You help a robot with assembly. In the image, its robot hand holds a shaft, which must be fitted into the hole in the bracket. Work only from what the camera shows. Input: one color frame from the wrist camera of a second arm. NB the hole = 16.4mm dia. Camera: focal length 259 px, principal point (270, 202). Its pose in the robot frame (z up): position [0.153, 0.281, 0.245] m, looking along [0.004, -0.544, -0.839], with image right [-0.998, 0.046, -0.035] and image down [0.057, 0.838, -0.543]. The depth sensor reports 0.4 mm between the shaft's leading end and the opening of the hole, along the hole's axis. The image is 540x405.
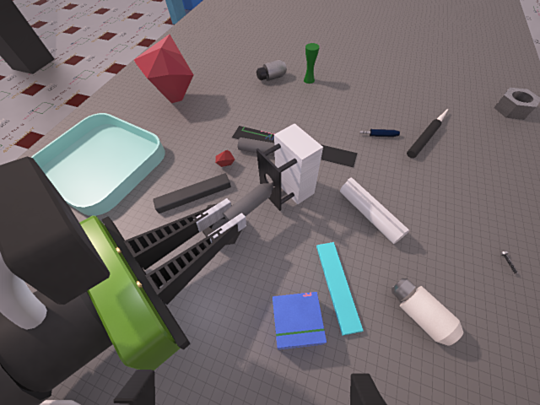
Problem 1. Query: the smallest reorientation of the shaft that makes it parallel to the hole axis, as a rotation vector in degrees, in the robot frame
[2, -3, -5]
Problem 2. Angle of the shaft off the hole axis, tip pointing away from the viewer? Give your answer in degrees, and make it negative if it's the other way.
0
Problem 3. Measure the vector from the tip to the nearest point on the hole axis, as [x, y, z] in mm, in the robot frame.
[2.9, -4.3, -0.1]
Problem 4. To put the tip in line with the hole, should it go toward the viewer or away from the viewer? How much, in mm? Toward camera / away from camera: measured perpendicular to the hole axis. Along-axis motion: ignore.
Can't tell exactly from this view: somewhere between 0 mm and 12 mm away. I'd look again from closer, or from another side.
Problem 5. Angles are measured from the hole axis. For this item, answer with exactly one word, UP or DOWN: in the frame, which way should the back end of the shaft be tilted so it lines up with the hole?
UP
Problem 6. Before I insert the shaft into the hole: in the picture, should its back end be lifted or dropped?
Lifted
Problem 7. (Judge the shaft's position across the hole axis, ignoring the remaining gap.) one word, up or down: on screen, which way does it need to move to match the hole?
up
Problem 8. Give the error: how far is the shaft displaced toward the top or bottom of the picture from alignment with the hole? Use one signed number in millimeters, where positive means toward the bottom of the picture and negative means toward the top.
+4 mm
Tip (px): (271, 184)
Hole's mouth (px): (269, 181)
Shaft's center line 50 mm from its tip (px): (232, 216)
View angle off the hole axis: 70 degrees
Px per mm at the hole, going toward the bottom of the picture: 1.0
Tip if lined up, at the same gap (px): (268, 181)
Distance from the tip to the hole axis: 5 mm
